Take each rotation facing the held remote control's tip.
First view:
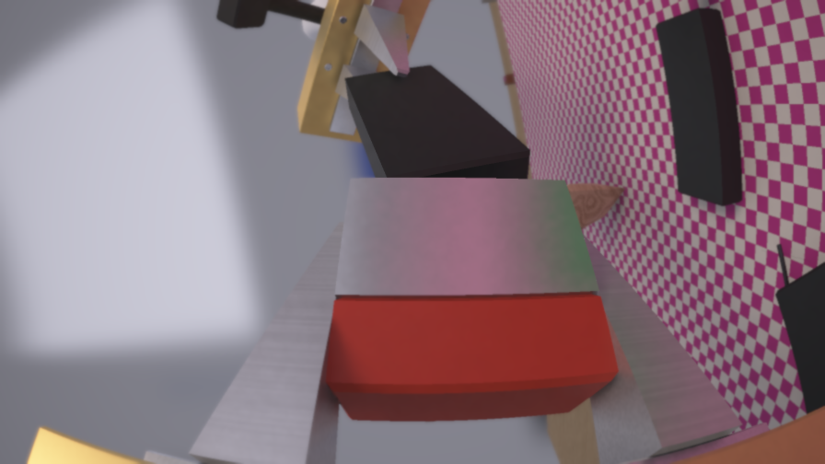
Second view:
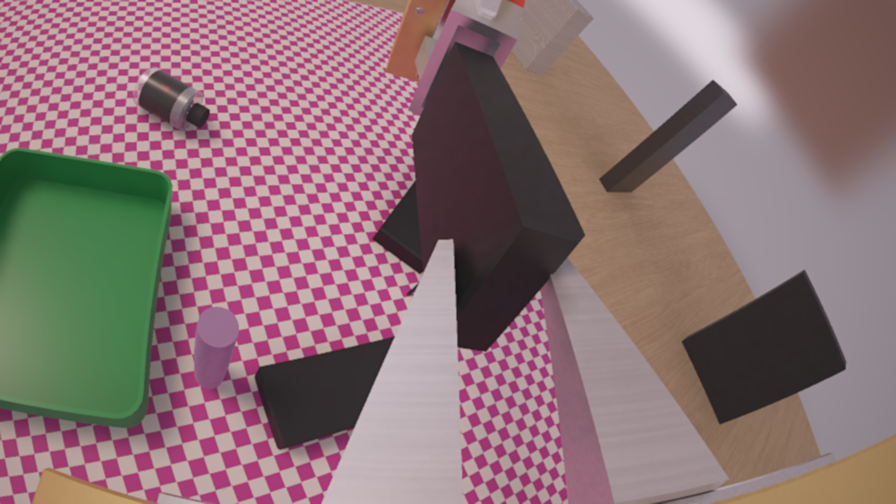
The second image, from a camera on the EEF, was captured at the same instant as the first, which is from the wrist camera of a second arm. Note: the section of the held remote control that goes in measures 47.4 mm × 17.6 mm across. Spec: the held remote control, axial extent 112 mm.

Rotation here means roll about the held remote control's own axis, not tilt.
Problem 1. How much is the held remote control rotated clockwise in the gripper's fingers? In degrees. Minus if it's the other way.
-24.3

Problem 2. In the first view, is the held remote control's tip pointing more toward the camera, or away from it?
toward
